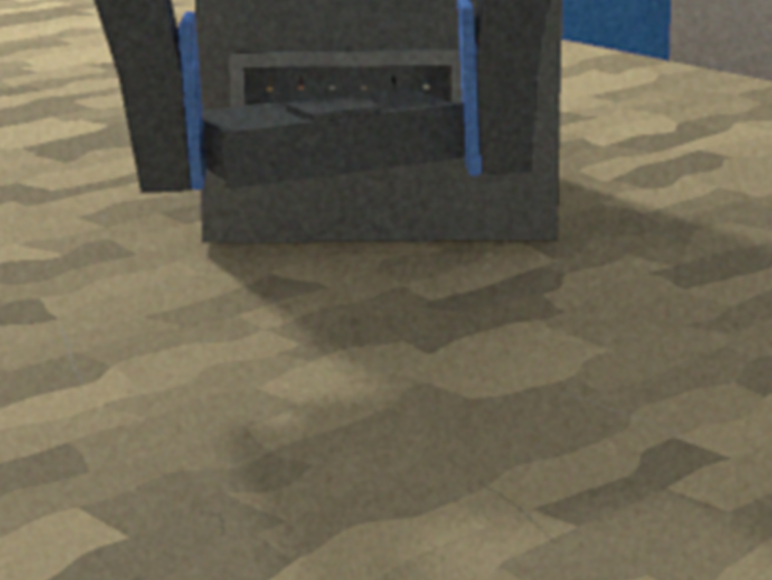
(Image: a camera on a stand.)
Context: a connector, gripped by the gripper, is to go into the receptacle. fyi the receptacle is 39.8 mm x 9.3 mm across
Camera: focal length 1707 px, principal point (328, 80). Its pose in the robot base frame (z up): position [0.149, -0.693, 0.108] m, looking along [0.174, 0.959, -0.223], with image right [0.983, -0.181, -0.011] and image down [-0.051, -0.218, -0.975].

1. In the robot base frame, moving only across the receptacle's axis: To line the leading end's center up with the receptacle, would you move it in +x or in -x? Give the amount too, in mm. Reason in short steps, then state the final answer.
Move right ≈ 8.5 mm, along [0.98, -0.18, -0.01]
Move down in the image ≈ 0.6 mm, along [-0.01, 0.00, -1.00]
x: 8.5 × 0.98 + 0.6 × -0.01 = 8.3 mm
Answer: +x, 8.3 mm
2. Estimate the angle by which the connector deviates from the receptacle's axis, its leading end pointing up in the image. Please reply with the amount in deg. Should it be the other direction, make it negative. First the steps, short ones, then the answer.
Leading end at (300, 123)
20 mm back along its center line: (335, 139)
If it were straight, that would be at (298, 153)
The difference has a component of 12.7 px up in the image
At about 5.92 px/mm, that's 12.7 / 5.92 = 2.1 mm
Its rear end leans asin(2.1 / 20) = 6° that way, so its leading end points down in the image
Answer: -6
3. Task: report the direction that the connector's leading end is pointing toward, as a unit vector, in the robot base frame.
[-0.13, 0.99, -0.10]
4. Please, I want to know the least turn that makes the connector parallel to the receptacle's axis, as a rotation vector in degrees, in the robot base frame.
[6, -1, -18]
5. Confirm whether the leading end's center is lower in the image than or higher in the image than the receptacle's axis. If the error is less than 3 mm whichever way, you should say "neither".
neither
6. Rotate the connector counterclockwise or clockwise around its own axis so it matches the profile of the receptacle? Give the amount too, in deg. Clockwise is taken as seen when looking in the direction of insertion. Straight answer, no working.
Clockwise, 3°
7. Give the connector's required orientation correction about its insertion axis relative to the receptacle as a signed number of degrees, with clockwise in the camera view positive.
3°
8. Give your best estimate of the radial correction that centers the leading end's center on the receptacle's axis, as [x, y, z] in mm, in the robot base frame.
[8.3, -1.6, -0.7]
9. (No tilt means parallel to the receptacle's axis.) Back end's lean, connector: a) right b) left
a
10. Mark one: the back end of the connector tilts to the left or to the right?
right
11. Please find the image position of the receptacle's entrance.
(347, 89)
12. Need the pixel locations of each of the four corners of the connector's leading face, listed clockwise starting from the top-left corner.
(189, 111), (403, 86), (406, 133), (194, 160)
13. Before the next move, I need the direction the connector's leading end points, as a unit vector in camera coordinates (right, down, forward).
[-0.30, -0.11, 0.95]
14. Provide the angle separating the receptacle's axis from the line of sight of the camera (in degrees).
13°
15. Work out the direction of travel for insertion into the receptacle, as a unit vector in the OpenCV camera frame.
[0.00, -0.22, 0.97]
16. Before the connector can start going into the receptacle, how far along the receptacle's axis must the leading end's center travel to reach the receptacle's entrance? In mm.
Can't tell exactly from nearly end-on: about 23 to 57 mm. A look from the side would help.
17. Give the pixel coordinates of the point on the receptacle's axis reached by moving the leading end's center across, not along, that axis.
(349, 126)
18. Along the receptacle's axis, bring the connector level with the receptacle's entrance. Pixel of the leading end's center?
(303, 86)
